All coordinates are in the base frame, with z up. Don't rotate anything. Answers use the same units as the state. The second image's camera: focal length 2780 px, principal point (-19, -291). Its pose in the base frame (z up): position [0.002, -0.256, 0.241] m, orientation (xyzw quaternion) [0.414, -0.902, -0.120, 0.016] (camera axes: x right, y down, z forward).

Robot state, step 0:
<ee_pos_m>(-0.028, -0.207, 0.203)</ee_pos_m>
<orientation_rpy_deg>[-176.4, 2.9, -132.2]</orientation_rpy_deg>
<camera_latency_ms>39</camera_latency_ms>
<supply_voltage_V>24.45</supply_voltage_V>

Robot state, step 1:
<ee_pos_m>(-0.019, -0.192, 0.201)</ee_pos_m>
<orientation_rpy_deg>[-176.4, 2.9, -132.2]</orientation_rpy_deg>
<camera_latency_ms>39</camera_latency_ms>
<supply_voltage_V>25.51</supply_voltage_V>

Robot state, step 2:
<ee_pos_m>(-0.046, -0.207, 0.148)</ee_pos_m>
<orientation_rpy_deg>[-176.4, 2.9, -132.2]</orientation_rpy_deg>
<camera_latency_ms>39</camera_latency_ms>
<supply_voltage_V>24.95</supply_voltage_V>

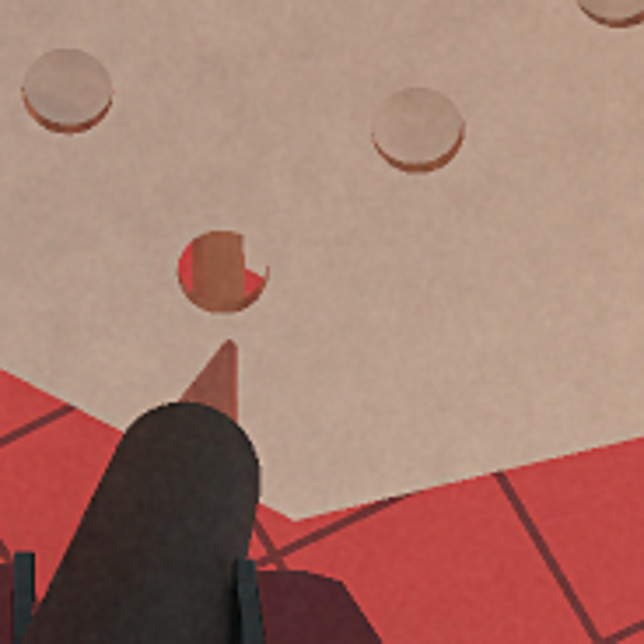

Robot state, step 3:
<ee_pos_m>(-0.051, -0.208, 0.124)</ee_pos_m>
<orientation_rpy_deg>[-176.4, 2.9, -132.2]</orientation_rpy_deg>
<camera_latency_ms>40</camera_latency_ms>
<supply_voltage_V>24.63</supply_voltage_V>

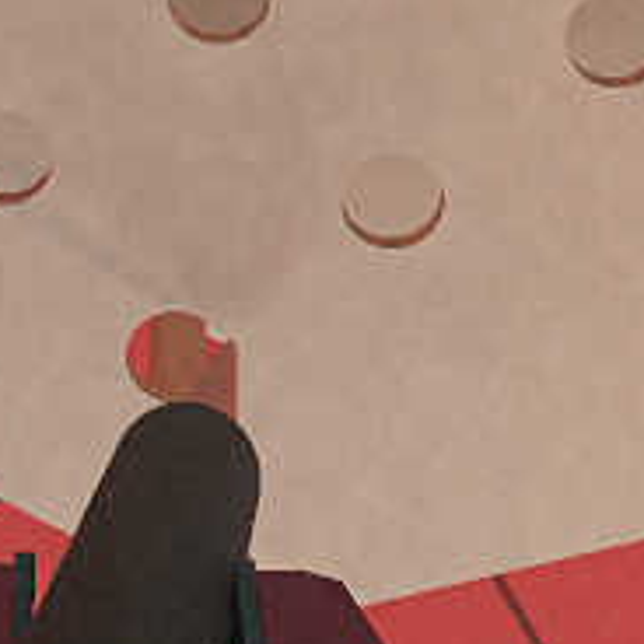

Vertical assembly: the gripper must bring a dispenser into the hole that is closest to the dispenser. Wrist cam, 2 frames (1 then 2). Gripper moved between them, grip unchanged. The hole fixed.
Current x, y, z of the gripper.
(-0.051, -0.208, 0.124)

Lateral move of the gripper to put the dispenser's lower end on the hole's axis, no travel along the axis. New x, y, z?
(-0.050, -0.204, 0.124)

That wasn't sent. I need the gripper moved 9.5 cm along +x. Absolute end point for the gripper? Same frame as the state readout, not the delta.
(0.044, -0.208, 0.124)

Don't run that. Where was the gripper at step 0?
(-0.028, -0.207, 0.203)
